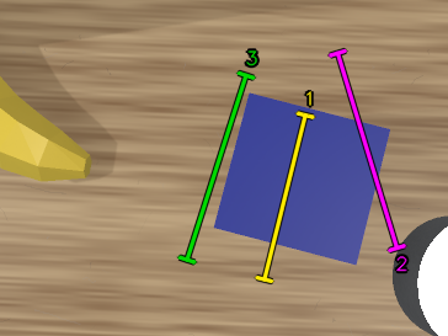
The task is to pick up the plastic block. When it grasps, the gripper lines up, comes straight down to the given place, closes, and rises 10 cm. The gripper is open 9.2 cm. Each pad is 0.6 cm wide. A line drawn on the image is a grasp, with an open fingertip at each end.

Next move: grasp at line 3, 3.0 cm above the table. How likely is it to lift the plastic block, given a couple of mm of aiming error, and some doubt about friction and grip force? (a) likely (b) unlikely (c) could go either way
b
